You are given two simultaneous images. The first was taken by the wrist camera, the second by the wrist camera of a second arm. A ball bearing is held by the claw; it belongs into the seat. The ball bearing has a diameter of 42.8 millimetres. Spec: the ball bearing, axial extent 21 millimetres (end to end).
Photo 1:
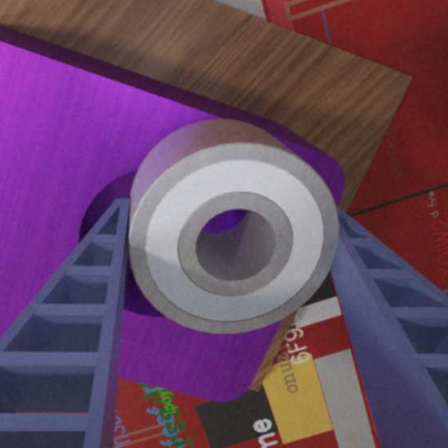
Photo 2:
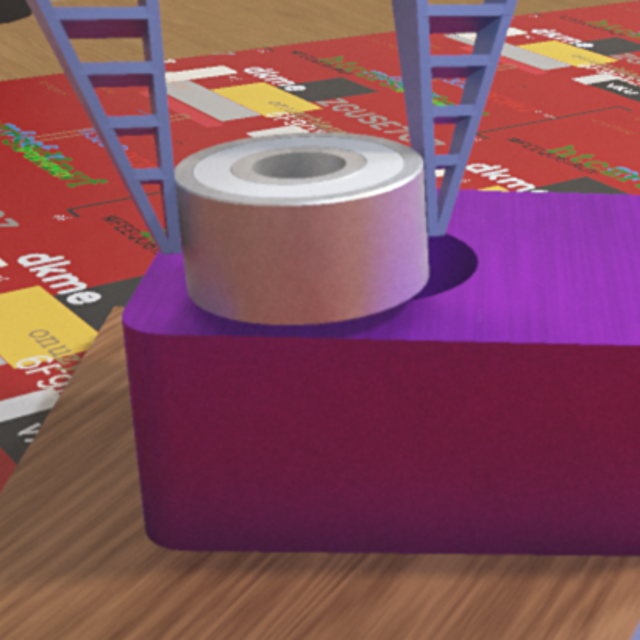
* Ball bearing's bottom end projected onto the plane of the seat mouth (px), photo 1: [215, 199]
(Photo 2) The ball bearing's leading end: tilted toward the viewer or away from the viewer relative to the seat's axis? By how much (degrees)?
1° toward
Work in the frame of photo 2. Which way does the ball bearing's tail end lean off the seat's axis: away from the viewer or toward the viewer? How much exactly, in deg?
1° away
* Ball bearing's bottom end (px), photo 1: [216, 203]
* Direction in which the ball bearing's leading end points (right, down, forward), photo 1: [-0.08, -0.30, 0.95]
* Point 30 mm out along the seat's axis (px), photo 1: [166, 319]
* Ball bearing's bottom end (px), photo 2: [309, 278]
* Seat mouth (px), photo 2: [365, 259]
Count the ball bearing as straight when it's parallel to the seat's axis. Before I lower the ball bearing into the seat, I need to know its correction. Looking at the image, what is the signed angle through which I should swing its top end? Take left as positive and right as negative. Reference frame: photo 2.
-2°
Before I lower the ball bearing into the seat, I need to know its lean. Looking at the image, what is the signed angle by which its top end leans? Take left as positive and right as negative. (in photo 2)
2°
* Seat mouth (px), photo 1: [162, 245]
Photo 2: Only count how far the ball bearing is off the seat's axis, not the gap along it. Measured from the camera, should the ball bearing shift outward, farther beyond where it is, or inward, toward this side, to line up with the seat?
Outward
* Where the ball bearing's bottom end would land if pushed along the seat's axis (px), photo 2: [310, 291]
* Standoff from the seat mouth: 2.5 mm
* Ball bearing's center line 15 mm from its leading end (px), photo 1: [229, 232]
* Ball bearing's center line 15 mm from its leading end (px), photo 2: [302, 198]
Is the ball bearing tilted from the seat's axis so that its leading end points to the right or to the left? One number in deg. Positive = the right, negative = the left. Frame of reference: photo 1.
-2
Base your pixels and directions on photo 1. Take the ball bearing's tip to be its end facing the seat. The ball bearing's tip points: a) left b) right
a
